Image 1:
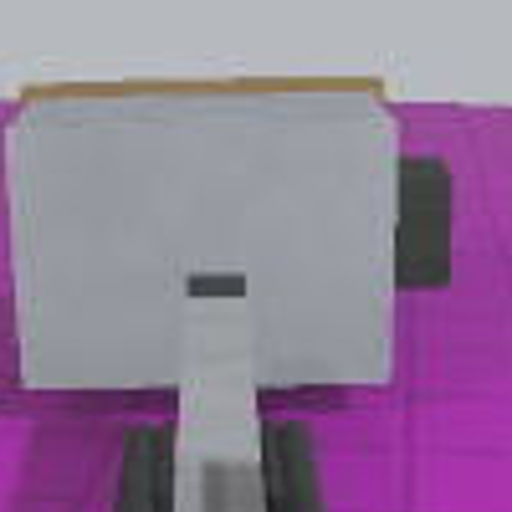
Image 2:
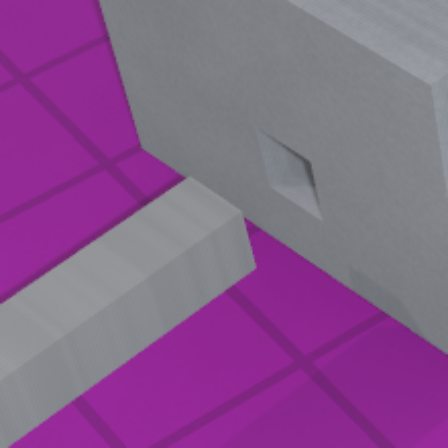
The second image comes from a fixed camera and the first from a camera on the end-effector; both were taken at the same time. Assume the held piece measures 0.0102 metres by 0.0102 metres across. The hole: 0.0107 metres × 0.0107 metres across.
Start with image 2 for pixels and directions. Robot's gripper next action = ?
It's lined up and straight, so slide it straight in.
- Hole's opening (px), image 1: (216, 303)
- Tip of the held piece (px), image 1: (216, 324)
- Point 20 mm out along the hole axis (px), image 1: (216, 340)
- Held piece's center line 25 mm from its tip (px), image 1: (217, 377)
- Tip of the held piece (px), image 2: (223, 222)
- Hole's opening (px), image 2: (289, 174)
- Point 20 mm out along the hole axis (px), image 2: (170, 257)
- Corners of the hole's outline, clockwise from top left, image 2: (255, 126), (310, 161), (323, 221), (269, 186)
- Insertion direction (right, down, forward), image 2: [0.66, -0.57, 0.50]
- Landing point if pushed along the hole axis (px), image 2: (289, 175)
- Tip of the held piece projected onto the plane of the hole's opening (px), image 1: (216, 304)
